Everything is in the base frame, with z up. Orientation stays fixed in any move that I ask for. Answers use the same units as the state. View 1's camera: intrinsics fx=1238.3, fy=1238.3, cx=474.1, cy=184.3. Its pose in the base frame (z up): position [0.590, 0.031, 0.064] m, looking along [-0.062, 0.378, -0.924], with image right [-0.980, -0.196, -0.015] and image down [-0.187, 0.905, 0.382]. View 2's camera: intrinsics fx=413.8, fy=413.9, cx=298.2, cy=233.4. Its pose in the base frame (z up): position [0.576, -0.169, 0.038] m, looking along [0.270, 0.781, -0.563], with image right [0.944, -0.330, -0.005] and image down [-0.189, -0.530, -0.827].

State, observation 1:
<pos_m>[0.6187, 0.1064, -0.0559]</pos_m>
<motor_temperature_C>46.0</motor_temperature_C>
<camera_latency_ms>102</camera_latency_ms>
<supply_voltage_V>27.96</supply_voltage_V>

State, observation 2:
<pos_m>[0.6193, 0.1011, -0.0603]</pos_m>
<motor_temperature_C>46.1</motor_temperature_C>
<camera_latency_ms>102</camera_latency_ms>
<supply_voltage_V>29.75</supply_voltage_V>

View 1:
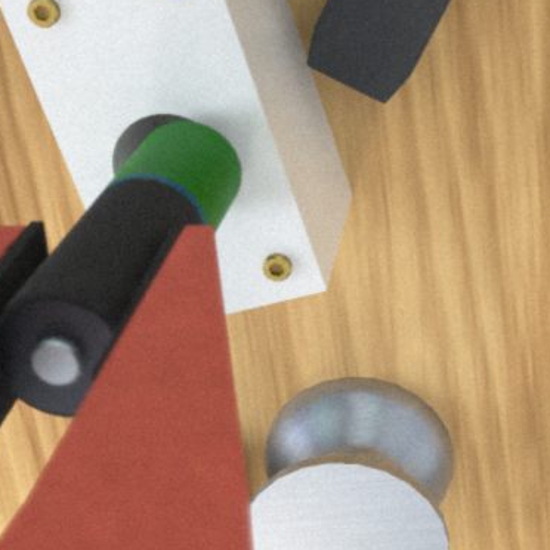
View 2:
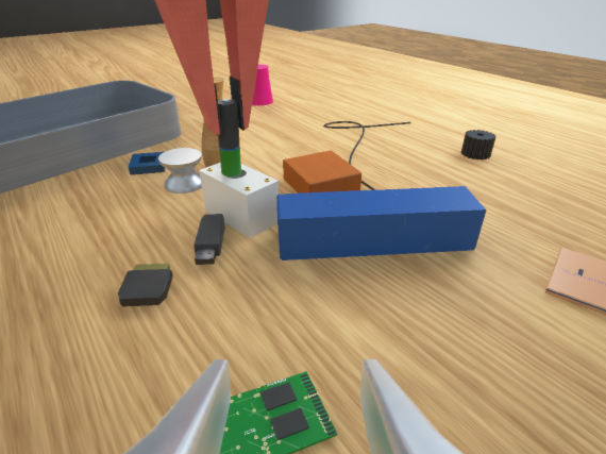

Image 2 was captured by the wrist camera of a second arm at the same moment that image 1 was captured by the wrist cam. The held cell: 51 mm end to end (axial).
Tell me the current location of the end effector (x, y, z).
[0.6193, 0.1011, -0.0603]

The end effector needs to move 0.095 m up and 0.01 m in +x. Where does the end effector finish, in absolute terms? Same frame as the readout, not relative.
[0.6293, 0.1011, 0.0347]
